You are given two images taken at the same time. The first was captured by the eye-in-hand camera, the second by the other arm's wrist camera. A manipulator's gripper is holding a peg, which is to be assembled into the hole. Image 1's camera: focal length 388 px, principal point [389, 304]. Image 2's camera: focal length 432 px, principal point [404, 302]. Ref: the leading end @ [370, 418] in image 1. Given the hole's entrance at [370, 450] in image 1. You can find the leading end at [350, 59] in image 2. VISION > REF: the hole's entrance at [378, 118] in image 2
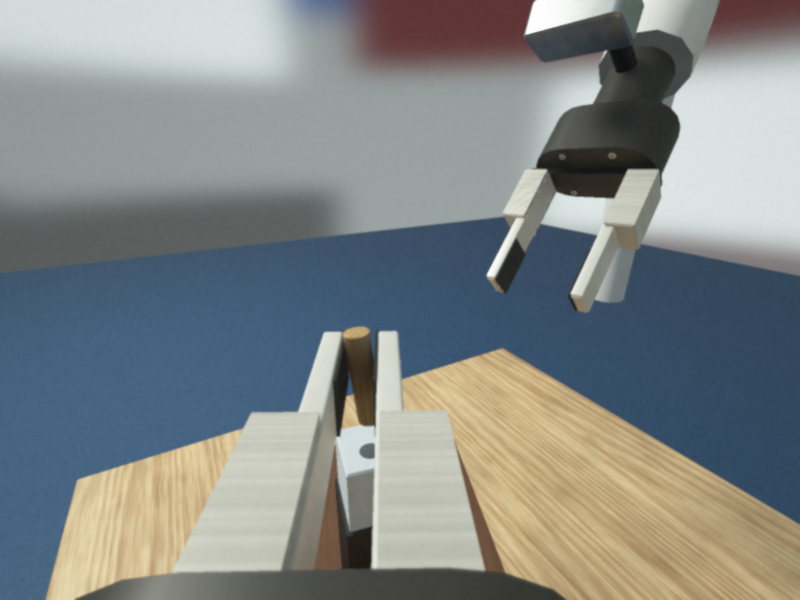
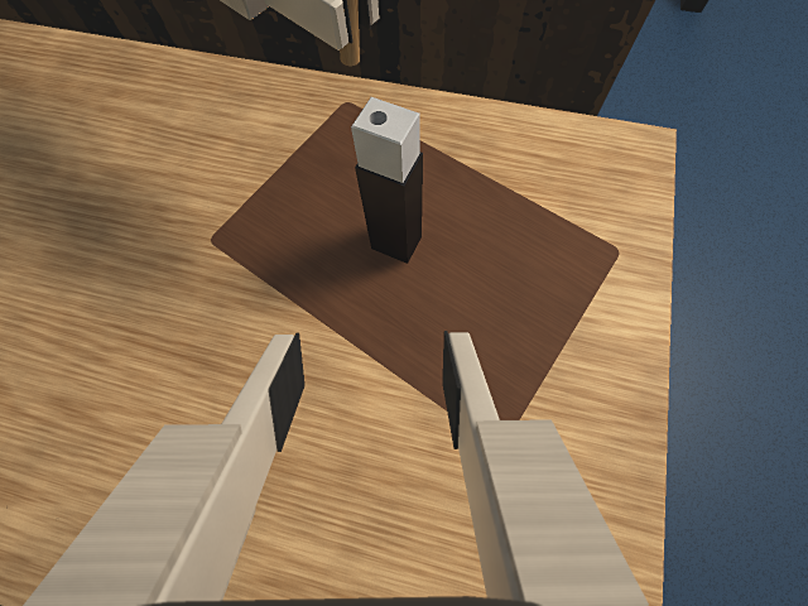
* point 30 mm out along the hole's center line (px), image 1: [368, 398]
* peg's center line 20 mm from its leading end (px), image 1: [363, 376]
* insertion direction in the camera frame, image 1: [0.01, 0.93, 0.38]
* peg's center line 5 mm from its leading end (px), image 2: [349, 50]
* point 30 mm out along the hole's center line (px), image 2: [373, 73]
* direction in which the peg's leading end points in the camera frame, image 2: [-0.06, 0.43, 0.90]
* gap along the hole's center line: 30.9 mm
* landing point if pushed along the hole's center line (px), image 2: [357, 106]
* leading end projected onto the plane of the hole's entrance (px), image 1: [371, 475]
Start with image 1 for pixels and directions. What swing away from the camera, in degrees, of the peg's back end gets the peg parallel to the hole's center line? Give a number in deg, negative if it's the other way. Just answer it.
-1.4
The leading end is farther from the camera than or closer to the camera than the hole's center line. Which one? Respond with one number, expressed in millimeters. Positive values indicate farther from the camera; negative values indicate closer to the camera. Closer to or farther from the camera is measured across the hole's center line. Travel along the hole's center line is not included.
-15.2
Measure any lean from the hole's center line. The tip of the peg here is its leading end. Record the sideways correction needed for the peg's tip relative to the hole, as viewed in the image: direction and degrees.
Left, 6.2°
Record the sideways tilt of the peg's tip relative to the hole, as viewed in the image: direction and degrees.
Right, 6.2°
